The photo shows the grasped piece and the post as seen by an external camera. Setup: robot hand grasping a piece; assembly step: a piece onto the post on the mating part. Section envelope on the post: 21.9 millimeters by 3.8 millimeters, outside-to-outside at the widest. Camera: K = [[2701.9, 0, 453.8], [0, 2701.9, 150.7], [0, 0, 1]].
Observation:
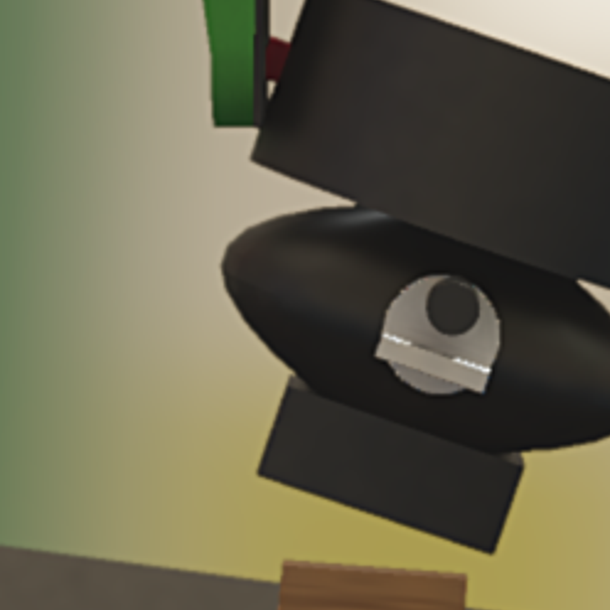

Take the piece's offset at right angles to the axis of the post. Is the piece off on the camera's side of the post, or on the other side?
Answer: the other side
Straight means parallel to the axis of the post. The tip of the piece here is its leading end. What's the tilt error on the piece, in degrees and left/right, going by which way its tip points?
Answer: 14° left
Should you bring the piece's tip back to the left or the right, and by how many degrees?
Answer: The right, 14°
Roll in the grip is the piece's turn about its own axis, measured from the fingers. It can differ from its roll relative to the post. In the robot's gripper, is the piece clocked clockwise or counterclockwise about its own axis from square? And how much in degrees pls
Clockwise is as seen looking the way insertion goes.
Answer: 0°
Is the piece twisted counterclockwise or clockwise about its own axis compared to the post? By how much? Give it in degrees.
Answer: 0°
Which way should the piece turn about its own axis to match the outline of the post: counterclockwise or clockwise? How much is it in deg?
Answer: 0°
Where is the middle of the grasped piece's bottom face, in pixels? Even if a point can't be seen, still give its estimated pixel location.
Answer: (375, 508)
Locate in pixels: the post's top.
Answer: (375, 569)
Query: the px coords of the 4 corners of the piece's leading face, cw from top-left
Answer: (259, 460), (491, 539), (494, 557), (254, 475)
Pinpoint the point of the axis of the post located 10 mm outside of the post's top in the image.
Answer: (381, 485)
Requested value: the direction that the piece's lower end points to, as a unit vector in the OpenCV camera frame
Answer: [-0.33, 0.94, 0.03]
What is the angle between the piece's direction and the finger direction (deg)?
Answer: 18
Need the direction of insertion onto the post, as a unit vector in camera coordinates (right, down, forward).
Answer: [-0.08, 1.00, 0.03]
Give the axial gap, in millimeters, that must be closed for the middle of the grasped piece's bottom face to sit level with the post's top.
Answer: 6.3 mm
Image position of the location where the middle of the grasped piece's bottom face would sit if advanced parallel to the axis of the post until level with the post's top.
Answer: (371, 560)
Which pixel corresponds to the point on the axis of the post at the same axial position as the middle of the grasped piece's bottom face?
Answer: (379, 515)
